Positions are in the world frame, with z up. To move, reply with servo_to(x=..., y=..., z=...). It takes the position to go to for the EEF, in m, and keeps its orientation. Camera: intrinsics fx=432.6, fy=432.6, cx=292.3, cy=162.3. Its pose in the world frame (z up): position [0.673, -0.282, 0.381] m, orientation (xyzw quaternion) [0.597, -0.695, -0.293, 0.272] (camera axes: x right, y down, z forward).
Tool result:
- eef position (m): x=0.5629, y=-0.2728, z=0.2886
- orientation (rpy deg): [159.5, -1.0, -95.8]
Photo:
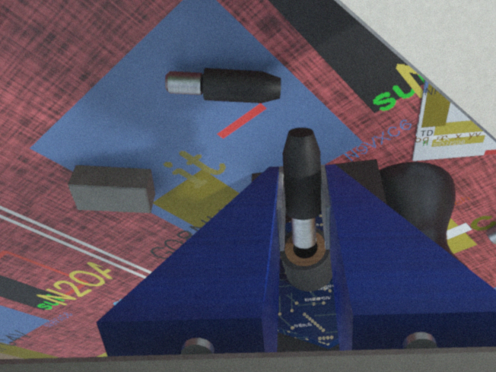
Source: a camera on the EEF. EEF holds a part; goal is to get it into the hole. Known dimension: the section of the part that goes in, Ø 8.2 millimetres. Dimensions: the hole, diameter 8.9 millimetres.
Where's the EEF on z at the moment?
0.2886 m

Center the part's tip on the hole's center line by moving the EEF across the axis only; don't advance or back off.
servo_to(x=0.5629, y=-0.2728, z=0.2887)
